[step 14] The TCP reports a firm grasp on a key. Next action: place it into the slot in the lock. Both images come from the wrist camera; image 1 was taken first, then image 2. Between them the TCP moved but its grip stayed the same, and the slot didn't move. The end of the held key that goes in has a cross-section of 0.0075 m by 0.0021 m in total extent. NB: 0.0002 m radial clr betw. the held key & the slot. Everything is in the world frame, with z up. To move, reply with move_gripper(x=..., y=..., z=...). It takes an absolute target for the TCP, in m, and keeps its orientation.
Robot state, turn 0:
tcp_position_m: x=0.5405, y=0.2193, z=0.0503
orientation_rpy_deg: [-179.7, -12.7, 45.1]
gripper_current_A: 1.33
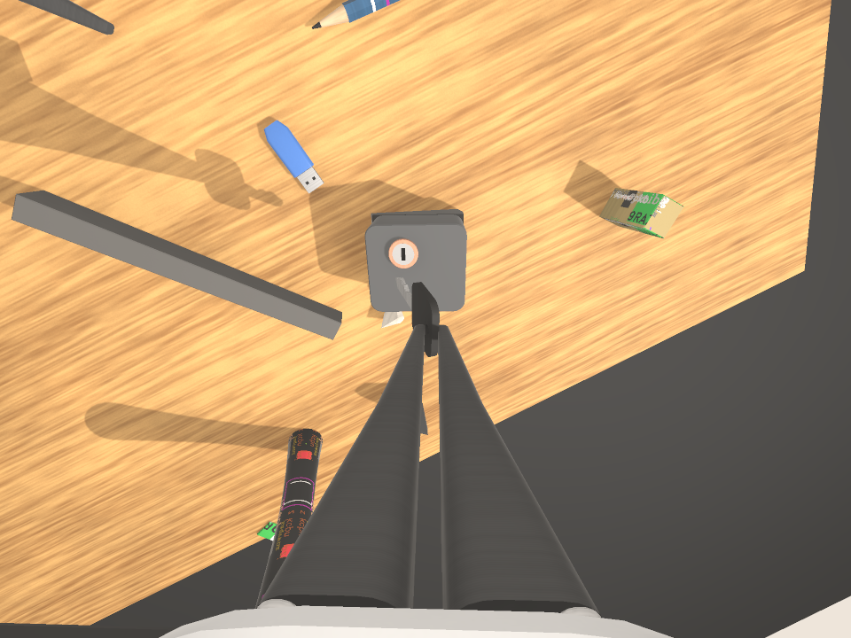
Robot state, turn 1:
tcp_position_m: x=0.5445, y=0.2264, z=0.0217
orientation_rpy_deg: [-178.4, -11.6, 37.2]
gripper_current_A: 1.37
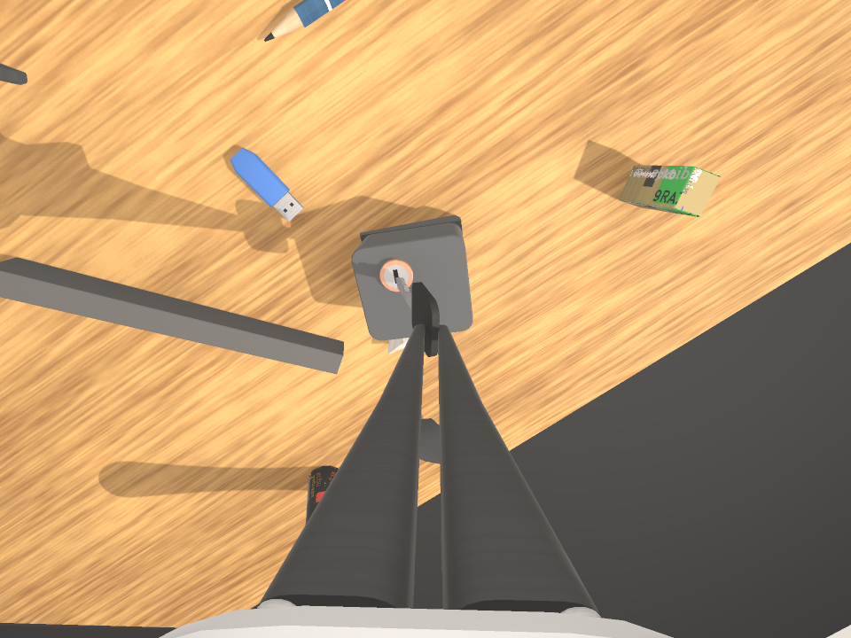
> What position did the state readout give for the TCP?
x=0.5445, y=0.2264, z=0.0217
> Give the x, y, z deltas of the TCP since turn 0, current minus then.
x=0.0040, y=0.0071, z=-0.0286
